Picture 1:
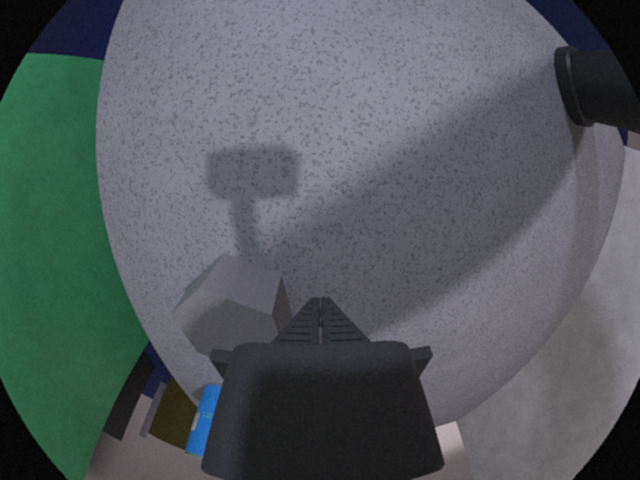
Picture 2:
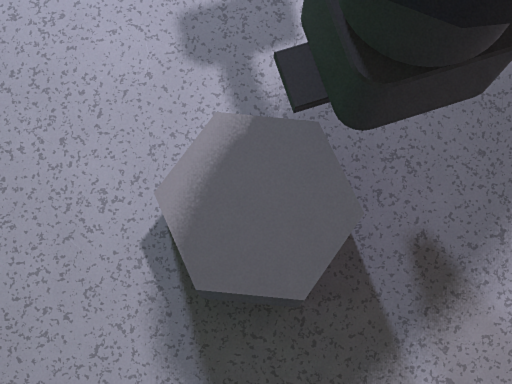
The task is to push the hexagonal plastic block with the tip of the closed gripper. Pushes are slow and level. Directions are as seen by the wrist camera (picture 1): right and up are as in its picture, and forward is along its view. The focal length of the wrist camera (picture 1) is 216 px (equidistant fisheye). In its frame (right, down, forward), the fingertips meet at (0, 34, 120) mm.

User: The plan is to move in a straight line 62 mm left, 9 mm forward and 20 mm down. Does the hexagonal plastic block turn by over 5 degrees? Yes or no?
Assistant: Yes

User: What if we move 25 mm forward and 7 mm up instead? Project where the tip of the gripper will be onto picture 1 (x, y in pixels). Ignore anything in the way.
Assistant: (320, 281)

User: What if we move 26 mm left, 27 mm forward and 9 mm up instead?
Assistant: (283, 276)
